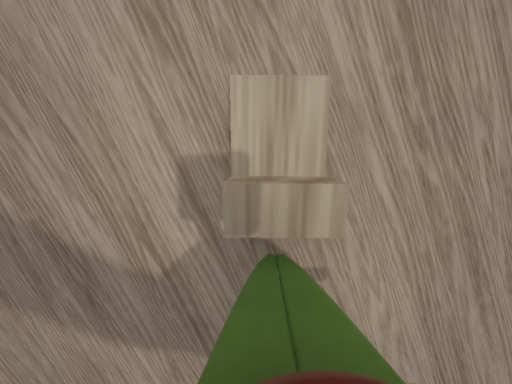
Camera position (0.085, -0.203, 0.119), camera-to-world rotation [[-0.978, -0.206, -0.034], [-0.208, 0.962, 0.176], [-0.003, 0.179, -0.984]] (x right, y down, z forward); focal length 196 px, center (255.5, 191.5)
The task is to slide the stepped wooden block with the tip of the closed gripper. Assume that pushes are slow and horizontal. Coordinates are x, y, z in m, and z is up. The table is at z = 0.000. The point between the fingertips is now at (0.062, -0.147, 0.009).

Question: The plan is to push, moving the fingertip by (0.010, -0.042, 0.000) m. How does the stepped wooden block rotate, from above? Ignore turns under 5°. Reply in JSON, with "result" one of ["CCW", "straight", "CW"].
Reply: {"result": "straight"}
